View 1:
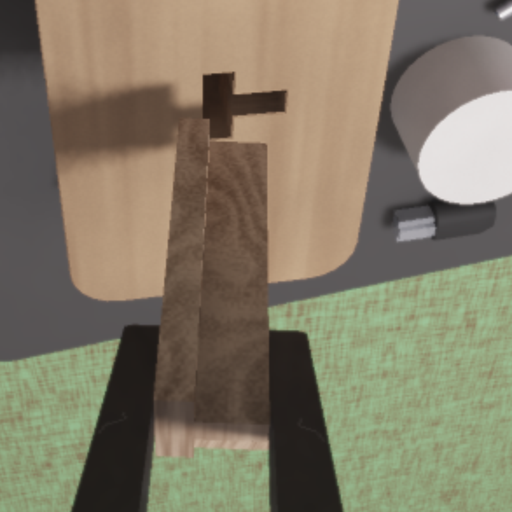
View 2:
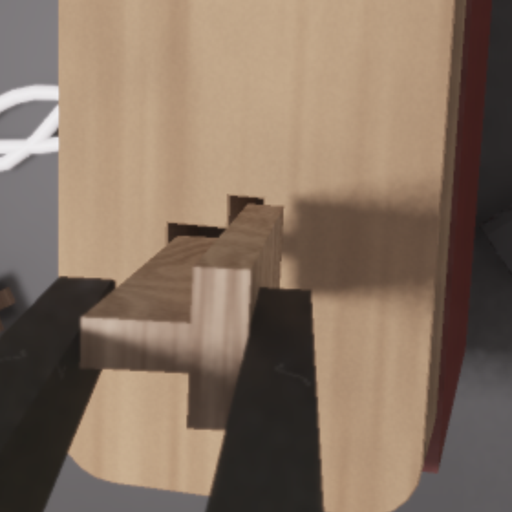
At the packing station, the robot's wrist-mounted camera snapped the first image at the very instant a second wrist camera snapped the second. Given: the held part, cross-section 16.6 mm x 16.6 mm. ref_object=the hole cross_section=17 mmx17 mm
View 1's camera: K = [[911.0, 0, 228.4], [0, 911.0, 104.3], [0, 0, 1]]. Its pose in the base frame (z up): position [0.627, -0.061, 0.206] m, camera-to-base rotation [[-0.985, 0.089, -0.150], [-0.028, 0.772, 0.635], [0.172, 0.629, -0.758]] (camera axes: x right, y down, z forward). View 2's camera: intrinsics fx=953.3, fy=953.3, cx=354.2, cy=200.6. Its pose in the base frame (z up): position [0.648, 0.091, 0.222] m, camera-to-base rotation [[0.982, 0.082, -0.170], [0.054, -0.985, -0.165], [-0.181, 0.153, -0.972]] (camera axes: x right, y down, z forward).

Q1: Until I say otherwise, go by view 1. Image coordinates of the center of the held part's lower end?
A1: [222, 150]
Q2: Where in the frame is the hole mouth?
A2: [244, 105]
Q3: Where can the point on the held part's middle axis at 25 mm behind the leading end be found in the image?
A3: [218, 255]
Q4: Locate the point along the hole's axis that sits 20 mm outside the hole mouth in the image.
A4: [264, 173]
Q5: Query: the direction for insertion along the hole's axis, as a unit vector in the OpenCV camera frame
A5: [-0.17, -0.63, 0.76]
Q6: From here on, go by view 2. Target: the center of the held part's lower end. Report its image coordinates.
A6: [229, 254]
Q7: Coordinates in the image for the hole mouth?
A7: [214, 243]
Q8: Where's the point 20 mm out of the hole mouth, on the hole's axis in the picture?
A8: [171, 269]
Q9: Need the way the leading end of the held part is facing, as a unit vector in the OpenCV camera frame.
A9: [-0.02, -0.11, 0.99]
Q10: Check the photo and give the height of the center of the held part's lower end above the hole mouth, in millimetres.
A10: 12
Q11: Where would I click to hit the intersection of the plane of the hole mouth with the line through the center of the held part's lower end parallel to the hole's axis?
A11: [250, 240]
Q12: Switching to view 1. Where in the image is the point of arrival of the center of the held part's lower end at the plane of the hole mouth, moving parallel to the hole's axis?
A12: [213, 112]
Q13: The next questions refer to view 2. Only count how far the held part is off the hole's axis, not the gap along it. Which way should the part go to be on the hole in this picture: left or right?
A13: left
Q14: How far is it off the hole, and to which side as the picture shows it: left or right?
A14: 6 mm to the right
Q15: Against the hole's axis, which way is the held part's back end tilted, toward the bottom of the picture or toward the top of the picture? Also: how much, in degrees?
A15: 3° up
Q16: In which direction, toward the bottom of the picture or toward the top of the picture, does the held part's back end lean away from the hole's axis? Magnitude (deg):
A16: 3° up
